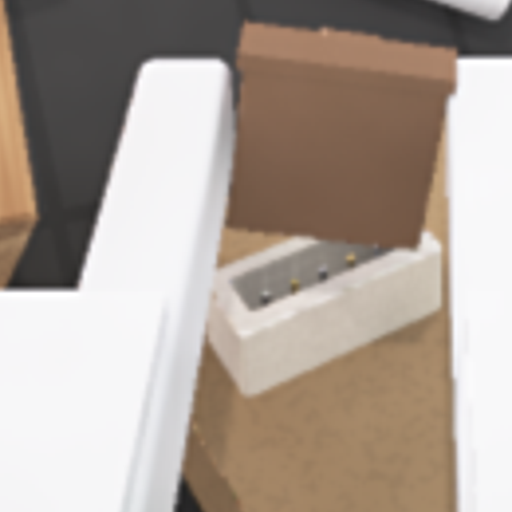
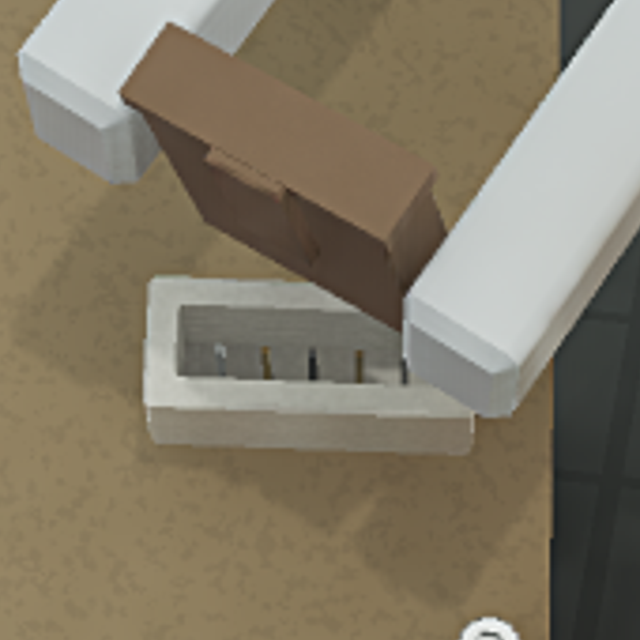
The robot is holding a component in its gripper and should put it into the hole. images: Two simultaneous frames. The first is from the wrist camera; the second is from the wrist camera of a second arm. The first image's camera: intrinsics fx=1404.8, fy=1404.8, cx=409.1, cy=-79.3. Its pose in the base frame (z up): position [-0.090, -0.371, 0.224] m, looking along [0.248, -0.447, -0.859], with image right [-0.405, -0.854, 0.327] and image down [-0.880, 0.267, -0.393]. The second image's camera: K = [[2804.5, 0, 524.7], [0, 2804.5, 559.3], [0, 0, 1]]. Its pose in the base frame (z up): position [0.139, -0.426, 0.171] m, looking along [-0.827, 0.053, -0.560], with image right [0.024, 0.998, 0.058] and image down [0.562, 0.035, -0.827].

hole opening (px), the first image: (322, 260)
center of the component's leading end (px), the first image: (323, 224)
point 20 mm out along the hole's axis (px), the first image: (315, 140)
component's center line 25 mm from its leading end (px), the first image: (350, 51)
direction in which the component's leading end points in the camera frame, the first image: [-0.15, 0.90, 0.42]
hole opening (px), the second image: (312, 345)
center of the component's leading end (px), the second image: (334, 253)
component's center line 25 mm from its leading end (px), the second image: (274, 129)
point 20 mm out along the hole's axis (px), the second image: (309, 262)
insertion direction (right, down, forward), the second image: [-0.06, 0.27, 0.96]
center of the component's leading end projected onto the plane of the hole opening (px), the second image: (335, 297)
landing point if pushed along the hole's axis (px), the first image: (326, 287)
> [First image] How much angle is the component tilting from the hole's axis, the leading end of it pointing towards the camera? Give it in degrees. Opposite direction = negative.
4
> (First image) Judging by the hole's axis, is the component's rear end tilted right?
yes
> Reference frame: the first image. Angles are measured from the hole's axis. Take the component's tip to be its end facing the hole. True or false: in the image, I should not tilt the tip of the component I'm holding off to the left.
True
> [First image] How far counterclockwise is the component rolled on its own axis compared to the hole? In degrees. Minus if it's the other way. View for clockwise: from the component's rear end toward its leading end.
-32
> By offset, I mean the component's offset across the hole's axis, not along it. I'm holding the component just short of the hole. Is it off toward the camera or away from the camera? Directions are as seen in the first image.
It's off toward the camera.
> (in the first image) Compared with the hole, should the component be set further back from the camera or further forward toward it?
Further back
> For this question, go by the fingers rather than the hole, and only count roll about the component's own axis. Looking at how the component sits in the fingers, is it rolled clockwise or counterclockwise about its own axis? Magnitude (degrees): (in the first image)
0 deg
